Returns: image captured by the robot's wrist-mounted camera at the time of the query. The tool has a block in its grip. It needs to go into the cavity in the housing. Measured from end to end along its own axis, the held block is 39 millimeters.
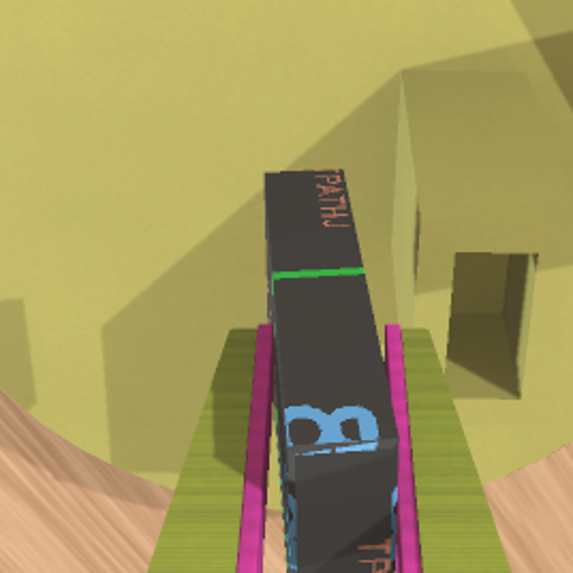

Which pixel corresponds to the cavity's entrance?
[489, 328]

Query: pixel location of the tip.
[304, 247]

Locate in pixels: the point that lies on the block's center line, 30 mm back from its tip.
[332, 457]

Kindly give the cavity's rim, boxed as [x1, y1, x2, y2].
[442, 252, 538, 399]

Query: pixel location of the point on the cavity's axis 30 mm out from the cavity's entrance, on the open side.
[531, 547]

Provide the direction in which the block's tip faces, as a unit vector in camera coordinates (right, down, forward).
[-0.09, -0.43, 0.90]

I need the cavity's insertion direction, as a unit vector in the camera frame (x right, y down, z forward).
[0.00, -0.43, 0.90]

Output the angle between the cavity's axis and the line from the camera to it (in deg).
38.4°

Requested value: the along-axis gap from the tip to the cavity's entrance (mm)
2.0 mm

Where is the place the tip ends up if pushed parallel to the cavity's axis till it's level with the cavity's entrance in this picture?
[304, 236]

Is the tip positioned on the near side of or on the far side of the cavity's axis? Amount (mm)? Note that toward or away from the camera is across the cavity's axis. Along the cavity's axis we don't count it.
near side, 13.8 mm

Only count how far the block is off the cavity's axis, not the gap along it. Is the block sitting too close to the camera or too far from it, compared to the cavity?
Too close

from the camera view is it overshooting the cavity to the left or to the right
to the left

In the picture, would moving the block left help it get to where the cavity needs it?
No

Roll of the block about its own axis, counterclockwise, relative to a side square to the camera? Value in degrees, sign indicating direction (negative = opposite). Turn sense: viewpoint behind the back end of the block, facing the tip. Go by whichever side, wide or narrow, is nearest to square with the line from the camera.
-5.8

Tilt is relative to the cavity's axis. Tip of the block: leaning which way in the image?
Left

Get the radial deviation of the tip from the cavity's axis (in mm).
23.2 mm
